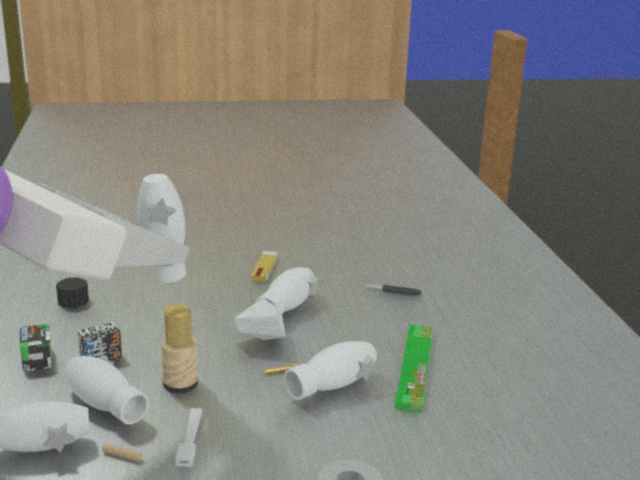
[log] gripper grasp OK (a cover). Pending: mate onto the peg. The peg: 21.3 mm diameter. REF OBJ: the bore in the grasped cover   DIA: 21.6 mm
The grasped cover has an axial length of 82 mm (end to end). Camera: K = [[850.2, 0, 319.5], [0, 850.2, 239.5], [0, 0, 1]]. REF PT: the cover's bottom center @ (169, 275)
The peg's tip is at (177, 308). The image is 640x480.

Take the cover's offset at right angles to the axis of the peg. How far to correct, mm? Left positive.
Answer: -4.9 mm
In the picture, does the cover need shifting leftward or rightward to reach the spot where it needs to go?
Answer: It needs shifting rightward.
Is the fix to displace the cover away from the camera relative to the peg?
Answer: No
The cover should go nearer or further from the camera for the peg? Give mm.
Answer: Nearer, 6.2 mm.
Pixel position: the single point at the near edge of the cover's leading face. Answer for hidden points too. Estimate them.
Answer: (170, 282)
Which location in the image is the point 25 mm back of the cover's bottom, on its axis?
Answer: (165, 246)
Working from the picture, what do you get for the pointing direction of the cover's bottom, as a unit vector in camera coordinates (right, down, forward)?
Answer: [0.05, 0.90, 0.44]
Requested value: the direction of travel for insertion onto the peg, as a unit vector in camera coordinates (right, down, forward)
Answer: [-0.03, 0.92, 0.40]
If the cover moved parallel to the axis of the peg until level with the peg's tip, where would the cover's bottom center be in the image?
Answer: (171, 305)
